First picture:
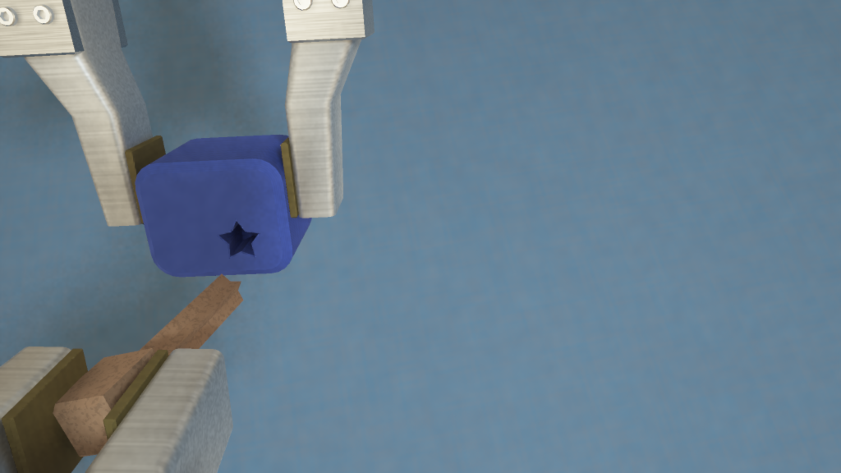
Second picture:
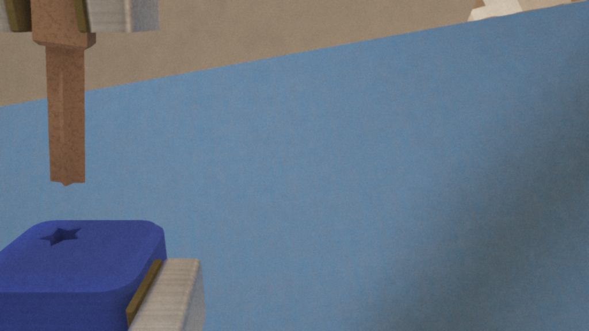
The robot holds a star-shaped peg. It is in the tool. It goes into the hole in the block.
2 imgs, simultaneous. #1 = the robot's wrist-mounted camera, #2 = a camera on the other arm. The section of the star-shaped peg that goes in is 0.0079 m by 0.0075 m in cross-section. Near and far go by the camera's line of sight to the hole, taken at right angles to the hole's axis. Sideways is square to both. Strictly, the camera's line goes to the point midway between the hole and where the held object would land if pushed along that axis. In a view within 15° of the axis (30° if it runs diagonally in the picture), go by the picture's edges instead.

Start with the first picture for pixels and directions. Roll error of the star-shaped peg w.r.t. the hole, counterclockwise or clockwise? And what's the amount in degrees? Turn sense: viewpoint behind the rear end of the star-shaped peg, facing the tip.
Counterclockwise, 14°

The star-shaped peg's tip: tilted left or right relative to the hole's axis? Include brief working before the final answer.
Tip at (228, 289)
30 mm back along its center line: (154, 363)
If it were straight, that would be at (178, 362)
The difference has a component of 25.0 px left
At about 5.35 px/mm, that's 25.0 / 5.35 = 4.7 mm
Its rear end leans asin(4.7 / 30) = 9° that way, so its tip points right
=> Right

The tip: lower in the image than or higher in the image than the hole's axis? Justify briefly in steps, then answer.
Tip at (228, 289), hole at (239, 241)
Gap along the axis ≈ 11.7 mm
Pushed straight in, it lands at (243, 268)
Its miss has a component of 27.6 px toward the bottom of the picture
Scale that way ≈ 3.72 px/mm
Offset = 27.6 / 3.72 = 7.4 mm
=> Lower

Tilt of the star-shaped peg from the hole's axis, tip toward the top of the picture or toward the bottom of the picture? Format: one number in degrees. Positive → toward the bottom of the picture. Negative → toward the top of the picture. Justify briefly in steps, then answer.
Tip at (228, 289)
30 mm back along its center line: (154, 363)
If it were straight, that would be at (178, 362)
The difference has a component of 2.4 px toward the bottom of the picture
At about 4.65 px/mm, that's 2.4 / 4.65 = 0.5 mm
Its rear end leans asin(0.5 / 30) = 1° that way, so its tip points toward the top of the picture
=> -1

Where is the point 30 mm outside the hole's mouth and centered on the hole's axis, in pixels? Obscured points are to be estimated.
(195, 297)

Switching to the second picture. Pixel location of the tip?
(69, 180)

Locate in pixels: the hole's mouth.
(61, 234)

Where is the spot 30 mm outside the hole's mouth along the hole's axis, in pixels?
(36, 116)

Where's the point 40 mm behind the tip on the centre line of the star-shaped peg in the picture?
(65, 15)

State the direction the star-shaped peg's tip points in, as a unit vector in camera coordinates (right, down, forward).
[-0.16, 0.93, 0.32]

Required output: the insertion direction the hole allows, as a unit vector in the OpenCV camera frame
[0.00, 0.94, 0.34]

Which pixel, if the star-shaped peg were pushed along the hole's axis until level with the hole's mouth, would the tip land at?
(77, 221)
